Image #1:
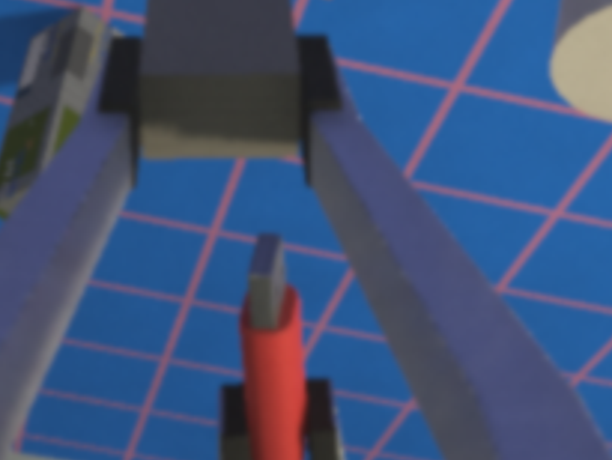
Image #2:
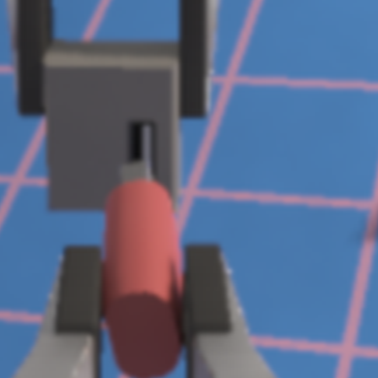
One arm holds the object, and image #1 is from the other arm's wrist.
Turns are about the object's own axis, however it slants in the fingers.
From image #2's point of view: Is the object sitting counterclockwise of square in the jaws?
yes

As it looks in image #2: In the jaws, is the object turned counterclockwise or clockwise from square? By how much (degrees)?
counterclockwise, 12.0°
